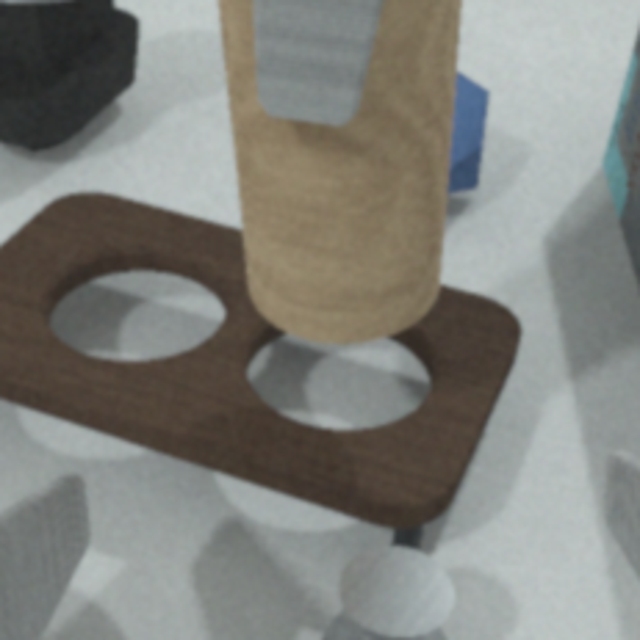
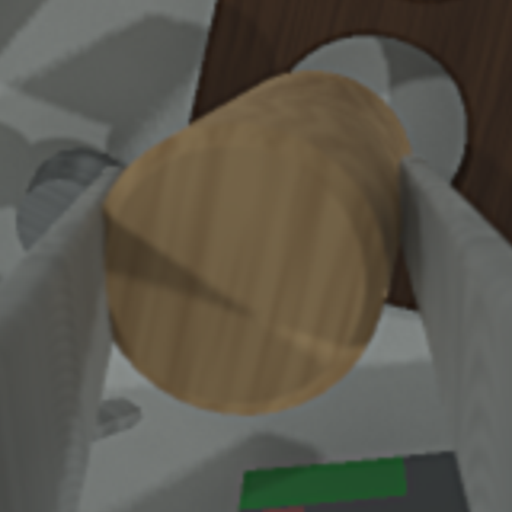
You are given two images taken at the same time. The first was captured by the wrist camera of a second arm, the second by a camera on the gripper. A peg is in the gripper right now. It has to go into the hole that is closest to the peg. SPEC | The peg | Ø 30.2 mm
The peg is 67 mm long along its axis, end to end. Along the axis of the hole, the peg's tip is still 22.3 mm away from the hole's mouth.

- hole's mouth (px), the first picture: (340, 360)
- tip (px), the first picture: (344, 286)
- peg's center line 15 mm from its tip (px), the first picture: (343, 208)
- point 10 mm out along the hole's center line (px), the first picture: (344, 315)
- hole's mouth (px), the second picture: (368, 137)
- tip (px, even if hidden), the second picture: (314, 169)
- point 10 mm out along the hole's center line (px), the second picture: (370, 150)
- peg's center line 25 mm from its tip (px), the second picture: (291, 200)
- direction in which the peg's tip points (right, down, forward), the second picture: [0.20, -0.18, 0.96]
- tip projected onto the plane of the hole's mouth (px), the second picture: (316, 139)
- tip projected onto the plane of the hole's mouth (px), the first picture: (335, 392)
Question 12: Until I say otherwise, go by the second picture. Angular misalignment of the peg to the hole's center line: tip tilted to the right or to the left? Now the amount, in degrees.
right, 6 degrees
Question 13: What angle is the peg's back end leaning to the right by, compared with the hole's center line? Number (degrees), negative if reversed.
-6
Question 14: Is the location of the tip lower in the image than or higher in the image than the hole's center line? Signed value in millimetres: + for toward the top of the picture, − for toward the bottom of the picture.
-0.5
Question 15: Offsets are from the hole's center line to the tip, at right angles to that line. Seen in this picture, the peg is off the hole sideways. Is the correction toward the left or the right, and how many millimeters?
Toward the right, 8.8 mm
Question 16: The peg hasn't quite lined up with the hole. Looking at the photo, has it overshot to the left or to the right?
It has overshot to the left.
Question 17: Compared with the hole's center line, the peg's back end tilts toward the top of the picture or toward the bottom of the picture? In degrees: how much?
up, 4 degrees
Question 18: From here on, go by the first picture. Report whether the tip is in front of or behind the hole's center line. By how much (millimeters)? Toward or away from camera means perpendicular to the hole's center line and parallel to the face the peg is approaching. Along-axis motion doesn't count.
in front, 8.8 mm
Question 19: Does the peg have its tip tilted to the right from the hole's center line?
yes
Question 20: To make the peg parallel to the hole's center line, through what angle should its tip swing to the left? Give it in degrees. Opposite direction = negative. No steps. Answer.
4
